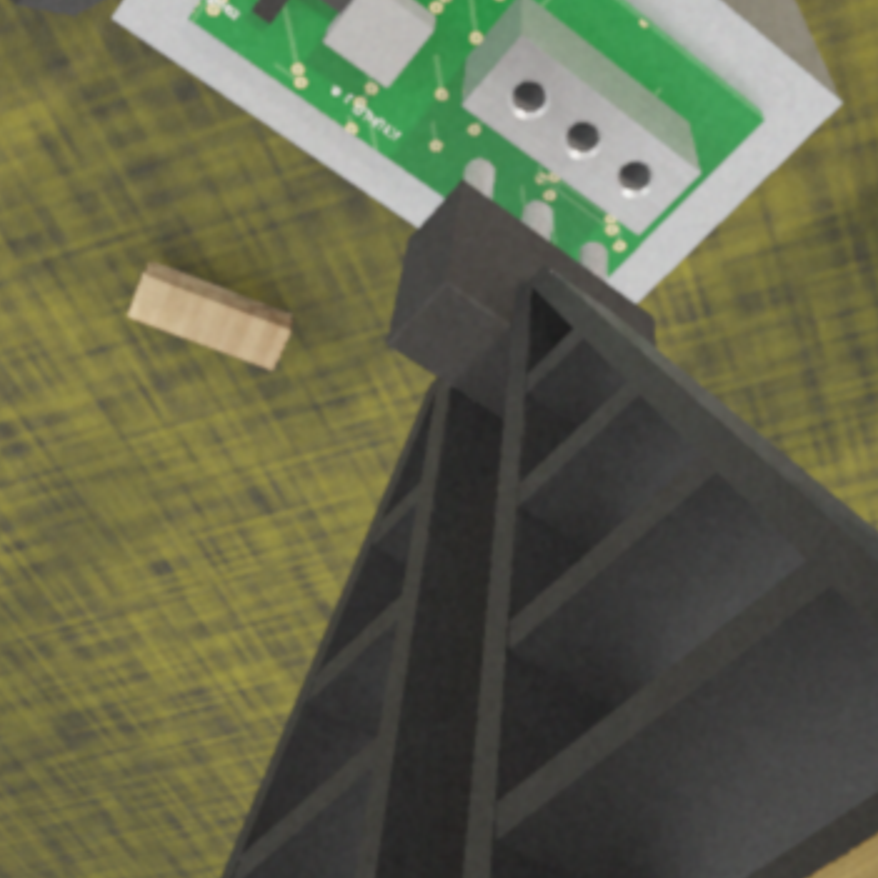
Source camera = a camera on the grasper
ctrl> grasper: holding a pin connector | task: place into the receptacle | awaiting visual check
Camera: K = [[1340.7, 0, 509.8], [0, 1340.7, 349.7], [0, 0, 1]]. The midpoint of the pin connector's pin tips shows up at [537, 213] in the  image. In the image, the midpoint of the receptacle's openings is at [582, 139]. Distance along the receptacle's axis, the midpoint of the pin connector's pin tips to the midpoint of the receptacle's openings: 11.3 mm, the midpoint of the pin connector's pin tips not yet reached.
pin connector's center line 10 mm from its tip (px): [534, 263]
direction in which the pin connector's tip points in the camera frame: [0.05, -0.59, 0.81]
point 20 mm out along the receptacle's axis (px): [589, 225]
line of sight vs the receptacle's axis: 26°
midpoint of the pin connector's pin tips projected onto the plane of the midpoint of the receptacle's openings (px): [536, 166]
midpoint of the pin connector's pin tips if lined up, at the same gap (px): [586, 186]
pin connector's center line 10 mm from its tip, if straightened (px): [537, 261]
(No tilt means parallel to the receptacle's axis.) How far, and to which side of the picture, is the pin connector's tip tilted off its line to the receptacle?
2° to the right
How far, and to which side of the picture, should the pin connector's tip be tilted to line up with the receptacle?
2° to the left
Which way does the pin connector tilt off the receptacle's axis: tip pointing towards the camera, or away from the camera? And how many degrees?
1° towards
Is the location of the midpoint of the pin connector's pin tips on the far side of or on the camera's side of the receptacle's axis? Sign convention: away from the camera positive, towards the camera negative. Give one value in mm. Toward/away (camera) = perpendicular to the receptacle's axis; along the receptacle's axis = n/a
3.1
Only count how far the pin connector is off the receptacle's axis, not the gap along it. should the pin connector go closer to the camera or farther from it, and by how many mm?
closer to the camera, 3.1 mm
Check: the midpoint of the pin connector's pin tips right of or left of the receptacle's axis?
left
